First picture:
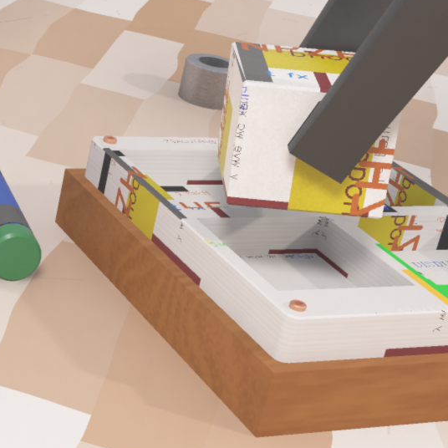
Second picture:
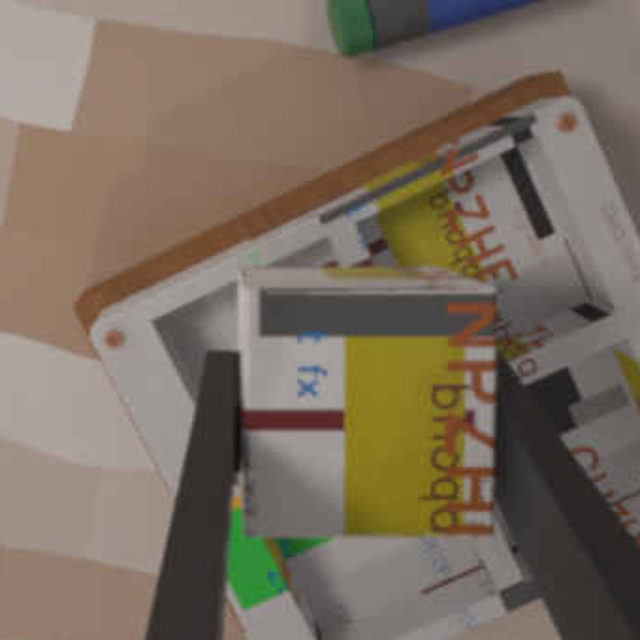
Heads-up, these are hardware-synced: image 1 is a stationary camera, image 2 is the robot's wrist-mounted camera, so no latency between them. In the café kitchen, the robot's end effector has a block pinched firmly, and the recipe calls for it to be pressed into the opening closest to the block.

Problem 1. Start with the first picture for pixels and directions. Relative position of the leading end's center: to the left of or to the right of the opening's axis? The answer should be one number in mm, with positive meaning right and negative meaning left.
-7.4
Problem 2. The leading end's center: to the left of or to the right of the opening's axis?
Left
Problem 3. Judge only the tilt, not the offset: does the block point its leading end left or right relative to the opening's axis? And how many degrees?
5° right
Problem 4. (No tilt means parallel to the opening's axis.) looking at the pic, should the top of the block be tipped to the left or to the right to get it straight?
right
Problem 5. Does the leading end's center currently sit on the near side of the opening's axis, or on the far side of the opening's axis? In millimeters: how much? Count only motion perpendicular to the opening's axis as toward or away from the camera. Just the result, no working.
9.8 mm to the far side
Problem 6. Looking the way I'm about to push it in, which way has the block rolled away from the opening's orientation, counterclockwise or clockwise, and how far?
Clockwise, 26°.
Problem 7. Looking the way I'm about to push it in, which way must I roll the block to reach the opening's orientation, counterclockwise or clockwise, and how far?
Counterclockwise, 26°.
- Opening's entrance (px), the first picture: (303, 251)
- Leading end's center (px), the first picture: (294, 185)
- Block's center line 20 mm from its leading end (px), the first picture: (305, 122)
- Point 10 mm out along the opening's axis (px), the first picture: (311, 220)
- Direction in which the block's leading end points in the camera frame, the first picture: [-0.07, 0.91, 0.40]
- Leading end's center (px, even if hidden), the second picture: (336, 365)
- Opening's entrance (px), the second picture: (281, 364)
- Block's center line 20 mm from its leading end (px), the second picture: (352, 388)
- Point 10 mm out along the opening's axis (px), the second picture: (284, 378)
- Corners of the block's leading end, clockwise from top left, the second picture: (241, 270), (432, 270), (430, 459), (241, 459)
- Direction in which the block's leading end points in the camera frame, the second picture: [0.00, -0.03, 1.00]
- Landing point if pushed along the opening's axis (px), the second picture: (326, 343)
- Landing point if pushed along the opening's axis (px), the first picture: (282, 233)
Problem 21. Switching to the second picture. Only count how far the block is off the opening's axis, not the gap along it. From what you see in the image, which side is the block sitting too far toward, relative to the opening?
The right
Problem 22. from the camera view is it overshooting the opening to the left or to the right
to the right
